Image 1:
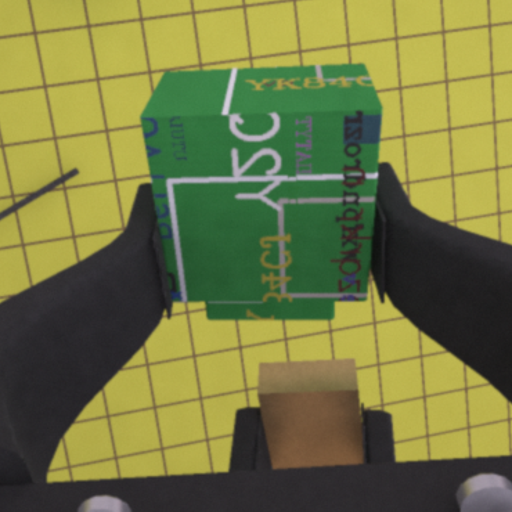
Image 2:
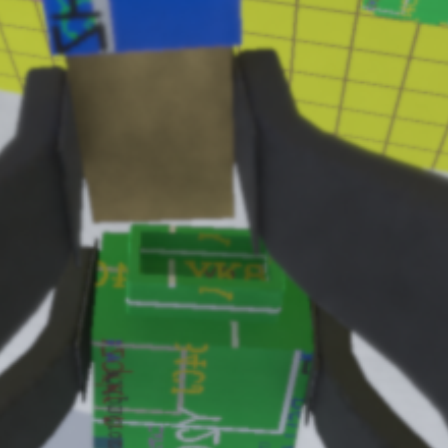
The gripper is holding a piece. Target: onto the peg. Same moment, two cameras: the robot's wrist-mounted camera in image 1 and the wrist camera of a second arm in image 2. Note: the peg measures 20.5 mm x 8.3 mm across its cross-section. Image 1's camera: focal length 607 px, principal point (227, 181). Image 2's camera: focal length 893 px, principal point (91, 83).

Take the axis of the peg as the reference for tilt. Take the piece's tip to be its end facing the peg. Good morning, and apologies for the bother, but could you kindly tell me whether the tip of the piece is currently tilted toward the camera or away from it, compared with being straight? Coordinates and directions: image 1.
Toward

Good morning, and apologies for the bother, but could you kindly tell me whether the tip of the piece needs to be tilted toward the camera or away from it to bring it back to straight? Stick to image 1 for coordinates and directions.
Away

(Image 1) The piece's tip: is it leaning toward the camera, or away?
toward

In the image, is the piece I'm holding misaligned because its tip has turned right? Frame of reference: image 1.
No

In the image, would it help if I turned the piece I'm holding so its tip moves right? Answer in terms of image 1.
Yes

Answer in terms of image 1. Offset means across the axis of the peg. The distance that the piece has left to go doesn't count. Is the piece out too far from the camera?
Yes

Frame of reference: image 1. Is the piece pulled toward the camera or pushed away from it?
pushed

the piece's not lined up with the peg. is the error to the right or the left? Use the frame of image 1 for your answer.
to the left

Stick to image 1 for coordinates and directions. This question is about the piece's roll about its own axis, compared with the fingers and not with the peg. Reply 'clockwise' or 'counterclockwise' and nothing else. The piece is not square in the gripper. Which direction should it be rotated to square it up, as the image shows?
counterclockwise

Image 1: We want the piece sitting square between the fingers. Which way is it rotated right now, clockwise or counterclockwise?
Right now it's rotated clockwise, by 3.7°.
